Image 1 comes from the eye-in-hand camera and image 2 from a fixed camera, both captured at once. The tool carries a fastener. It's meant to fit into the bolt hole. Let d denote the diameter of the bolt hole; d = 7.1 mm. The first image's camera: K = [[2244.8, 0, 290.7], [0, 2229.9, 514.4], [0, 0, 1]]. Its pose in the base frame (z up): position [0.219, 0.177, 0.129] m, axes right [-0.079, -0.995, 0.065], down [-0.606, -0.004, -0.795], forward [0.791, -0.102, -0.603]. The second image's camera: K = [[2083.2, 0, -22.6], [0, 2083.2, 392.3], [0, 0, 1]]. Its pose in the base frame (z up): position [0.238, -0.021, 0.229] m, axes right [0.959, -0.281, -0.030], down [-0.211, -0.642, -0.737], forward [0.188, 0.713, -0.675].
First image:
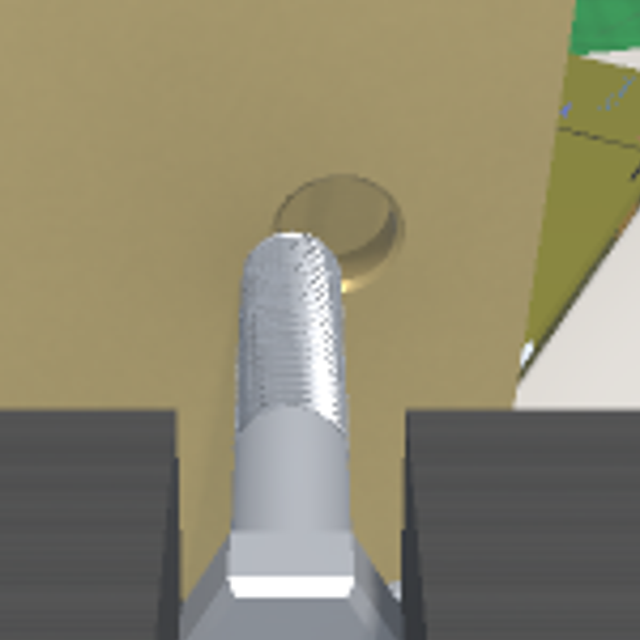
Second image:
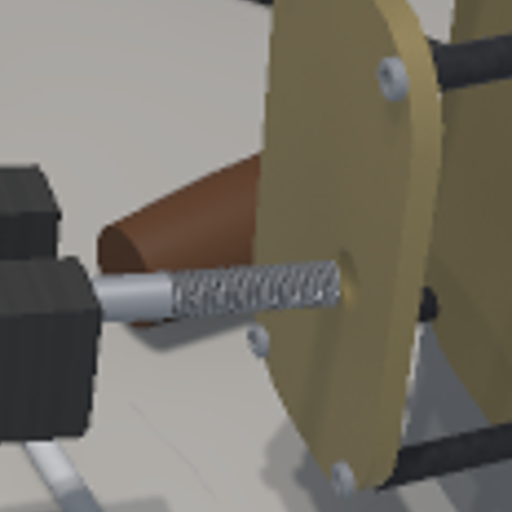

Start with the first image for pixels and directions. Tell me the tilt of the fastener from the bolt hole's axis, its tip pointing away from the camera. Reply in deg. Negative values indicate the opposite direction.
7
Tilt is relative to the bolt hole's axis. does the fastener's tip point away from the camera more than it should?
yes
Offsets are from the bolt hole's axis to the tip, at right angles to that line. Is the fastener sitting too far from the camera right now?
Yes
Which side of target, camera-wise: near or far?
Far.
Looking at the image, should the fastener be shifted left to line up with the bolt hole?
No
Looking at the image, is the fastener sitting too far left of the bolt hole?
Yes
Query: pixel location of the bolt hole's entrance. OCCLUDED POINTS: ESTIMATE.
(337, 234)
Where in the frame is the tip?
(291, 275)
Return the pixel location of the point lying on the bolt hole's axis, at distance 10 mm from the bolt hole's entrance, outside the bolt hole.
(355, 325)
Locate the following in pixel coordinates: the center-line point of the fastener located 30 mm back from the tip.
(291, 539)
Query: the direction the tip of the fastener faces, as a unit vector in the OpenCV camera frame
[0.00, -0.52, 0.86]
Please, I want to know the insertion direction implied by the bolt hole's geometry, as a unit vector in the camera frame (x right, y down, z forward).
[-0.08, -0.61, 0.79]
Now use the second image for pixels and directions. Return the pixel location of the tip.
(332, 283)
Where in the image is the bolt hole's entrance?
(346, 279)
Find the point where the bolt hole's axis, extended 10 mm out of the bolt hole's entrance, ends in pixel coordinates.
(271, 295)
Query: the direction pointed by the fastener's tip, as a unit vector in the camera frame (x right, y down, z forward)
[0.98, -0.08, 0.20]
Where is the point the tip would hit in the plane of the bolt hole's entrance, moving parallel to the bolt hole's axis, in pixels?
(336, 282)
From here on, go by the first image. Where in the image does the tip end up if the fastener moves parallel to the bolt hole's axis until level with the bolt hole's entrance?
(290, 270)
